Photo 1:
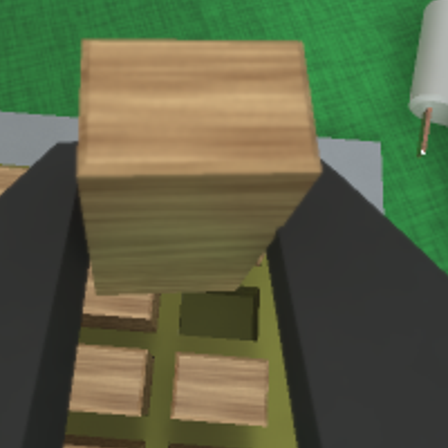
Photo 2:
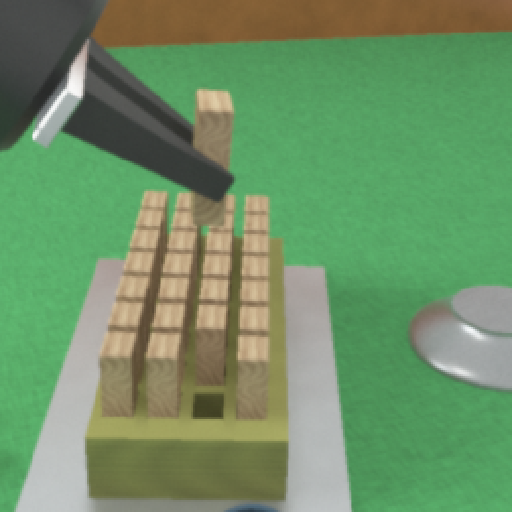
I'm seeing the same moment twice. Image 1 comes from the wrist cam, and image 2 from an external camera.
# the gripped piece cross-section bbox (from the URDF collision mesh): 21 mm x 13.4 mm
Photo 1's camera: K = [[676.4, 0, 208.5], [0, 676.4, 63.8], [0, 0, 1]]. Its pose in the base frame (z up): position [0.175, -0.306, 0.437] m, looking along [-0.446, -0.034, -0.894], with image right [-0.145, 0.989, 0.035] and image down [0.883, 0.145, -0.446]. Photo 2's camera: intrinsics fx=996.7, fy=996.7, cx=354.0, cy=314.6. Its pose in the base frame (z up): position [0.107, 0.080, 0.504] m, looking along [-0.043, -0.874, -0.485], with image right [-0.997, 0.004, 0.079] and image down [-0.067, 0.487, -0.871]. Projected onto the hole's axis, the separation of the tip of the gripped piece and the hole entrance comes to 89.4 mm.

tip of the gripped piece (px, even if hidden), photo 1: [165, 249]
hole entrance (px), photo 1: [219, 310]
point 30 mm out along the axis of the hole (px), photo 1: [226, 295]
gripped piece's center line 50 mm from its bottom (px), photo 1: [196, 111]
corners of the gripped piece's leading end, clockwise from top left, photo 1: [103, 214], [224, 211], [229, 286], [101, 291]
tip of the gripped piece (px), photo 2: [206, 215]
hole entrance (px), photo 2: [208, 405]
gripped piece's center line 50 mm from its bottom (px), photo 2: [214, 105]
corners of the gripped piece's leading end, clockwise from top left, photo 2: [191, 204], [218, 205], [222, 227], [194, 226]
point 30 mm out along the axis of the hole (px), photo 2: [209, 350]
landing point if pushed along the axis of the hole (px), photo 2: [205, 390]
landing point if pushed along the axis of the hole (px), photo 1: [172, 315]
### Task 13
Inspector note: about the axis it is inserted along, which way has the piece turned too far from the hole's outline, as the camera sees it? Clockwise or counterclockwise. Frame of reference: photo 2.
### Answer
counterclockwise
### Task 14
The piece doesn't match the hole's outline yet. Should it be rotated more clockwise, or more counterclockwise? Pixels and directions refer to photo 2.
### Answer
It should be rotated more clockwise.
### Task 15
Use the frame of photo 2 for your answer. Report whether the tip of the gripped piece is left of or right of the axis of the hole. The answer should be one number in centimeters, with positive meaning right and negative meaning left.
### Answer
-0.16
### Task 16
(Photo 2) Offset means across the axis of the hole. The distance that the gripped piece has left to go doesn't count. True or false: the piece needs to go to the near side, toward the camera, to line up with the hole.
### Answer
True
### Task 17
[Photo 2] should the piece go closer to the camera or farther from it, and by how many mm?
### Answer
closer to the camera, 12.8 mm
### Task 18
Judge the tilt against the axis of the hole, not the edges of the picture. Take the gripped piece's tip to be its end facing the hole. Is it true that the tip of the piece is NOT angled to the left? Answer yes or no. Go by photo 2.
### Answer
no
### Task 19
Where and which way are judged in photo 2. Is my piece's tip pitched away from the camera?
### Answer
Yes.
